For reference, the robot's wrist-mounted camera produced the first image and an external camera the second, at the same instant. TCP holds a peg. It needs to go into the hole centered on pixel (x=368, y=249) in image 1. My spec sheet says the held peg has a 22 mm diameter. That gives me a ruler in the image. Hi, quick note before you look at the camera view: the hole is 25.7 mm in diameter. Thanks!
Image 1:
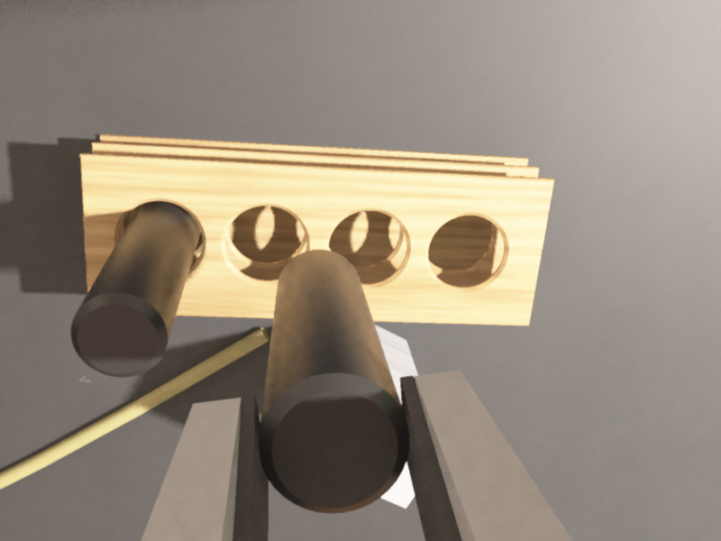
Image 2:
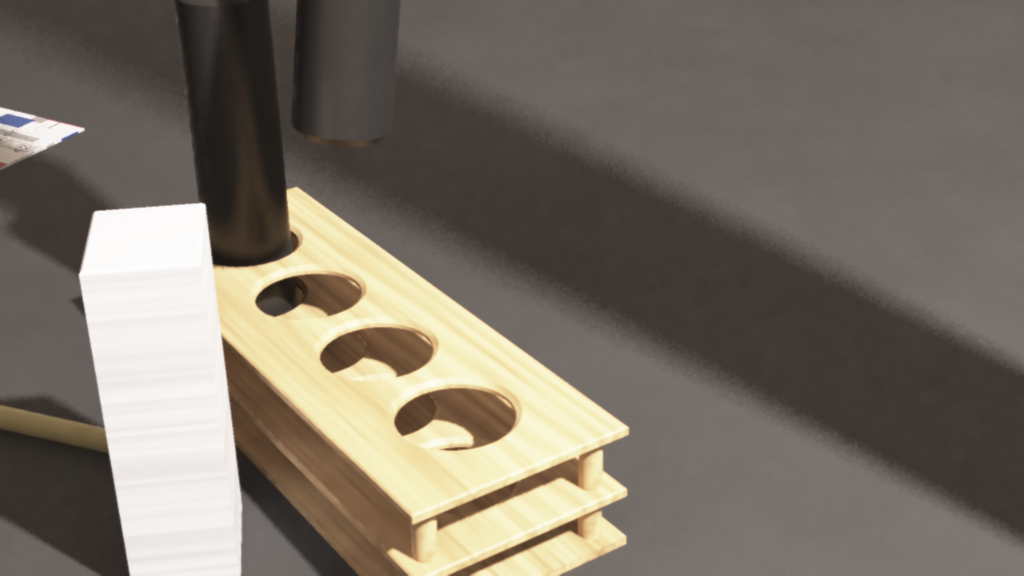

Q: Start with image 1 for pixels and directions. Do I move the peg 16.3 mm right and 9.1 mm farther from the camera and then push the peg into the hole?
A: Not yet. Tilt the peg's tail end 9° farther from the camera, pivoting on its tip. Then make that move, and slide it straight in.
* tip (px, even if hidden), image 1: x=318, y=288
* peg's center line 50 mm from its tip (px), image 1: x=325, y=348
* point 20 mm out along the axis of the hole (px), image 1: x=375, y=272
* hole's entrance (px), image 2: x=376, y=347
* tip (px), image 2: x=341, y=134
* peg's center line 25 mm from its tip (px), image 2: x=347, y=22
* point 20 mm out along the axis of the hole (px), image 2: x=371, y=268
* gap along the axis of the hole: 44.2 mm
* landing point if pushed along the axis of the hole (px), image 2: x=354, y=309
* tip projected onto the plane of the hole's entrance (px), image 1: x=312, y=234
